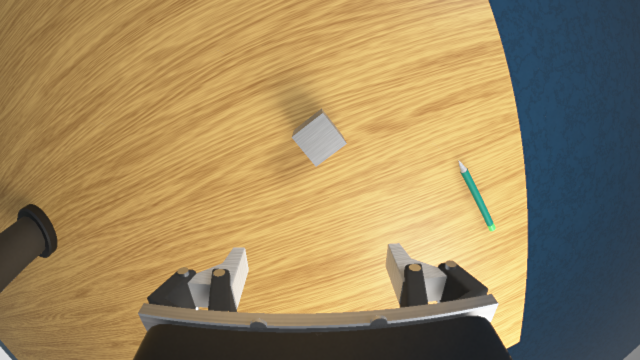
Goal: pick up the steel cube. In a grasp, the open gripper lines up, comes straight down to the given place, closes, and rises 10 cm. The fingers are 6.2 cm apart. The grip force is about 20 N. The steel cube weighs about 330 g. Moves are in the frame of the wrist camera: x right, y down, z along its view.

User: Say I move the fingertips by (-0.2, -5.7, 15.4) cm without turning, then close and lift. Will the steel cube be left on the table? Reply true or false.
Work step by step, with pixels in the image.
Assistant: Open fingertips: (283, 156) and (348, 155)
Their height above the table: 2.1 cm
Way in: clear.
The fingers overlap it by 1.3 cm from their tips.
They meet a corner or a slope.
That's too steep for friction to hold.
Answer: true

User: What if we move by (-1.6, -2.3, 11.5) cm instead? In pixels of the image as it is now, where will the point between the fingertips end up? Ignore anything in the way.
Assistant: (298, 193)

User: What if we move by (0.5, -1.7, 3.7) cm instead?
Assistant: (326, 211)

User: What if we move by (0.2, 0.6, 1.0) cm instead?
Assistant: (321, 266)

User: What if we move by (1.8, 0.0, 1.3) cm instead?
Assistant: (354, 251)
